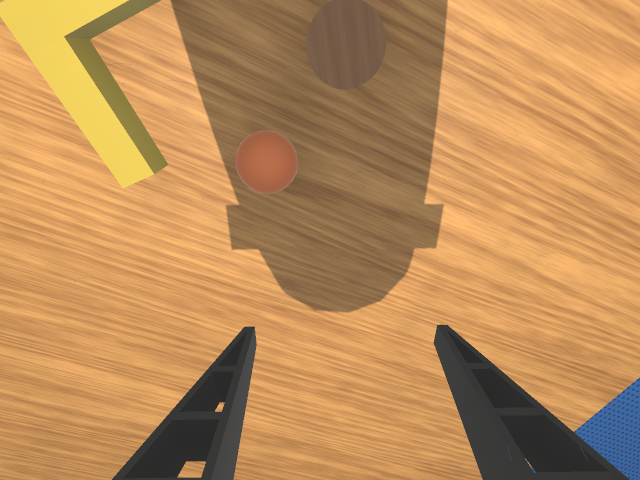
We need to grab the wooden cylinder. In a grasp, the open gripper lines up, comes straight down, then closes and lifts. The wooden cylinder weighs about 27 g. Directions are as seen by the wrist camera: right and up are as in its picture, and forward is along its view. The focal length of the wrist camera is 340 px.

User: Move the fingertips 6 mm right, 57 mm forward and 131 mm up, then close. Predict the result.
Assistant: The fingers miss it, and close on air.

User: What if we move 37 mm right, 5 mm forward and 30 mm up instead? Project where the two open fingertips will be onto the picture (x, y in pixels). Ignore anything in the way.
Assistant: [362, 246] and [534, 245]

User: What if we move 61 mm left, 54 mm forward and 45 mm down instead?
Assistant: [154, 395] and [277, 394]

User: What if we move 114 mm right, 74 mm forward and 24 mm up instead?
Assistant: [486, 255] and [594, 254]

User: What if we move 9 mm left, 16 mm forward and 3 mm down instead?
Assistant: [239, 331] and [397, 330]

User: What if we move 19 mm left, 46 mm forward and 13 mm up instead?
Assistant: [233, 281] and [362, 280]

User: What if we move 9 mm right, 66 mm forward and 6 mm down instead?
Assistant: [296, 311] and [410, 310]

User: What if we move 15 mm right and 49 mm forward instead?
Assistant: [306, 307] and [432, 306]
